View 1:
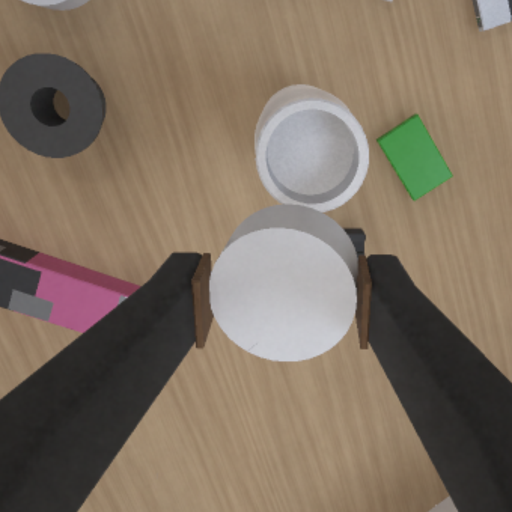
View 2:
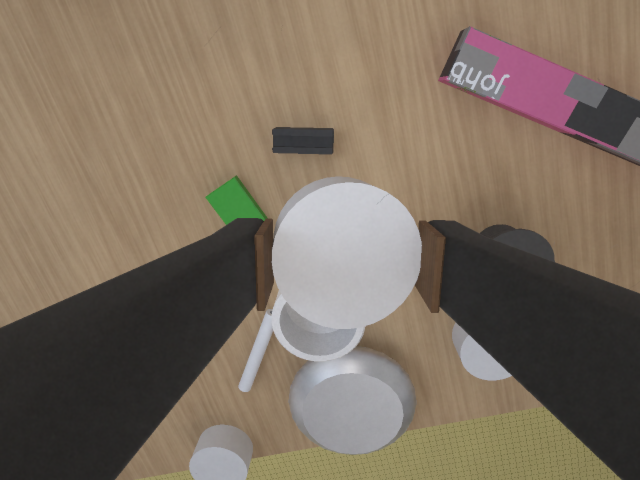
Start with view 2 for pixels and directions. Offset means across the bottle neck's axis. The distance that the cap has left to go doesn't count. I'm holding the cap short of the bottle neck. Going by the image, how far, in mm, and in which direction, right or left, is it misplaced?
4.3 mm, right

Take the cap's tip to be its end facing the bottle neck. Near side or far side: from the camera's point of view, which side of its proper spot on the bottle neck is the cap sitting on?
Near side

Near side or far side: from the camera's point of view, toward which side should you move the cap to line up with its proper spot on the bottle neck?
Far side

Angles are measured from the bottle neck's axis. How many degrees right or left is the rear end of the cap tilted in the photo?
8° right.

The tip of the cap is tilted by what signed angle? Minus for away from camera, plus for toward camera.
-7°

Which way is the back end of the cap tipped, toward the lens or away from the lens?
Toward the lens

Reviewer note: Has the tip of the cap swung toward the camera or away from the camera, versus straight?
The tip has swung 7° away from the camera.
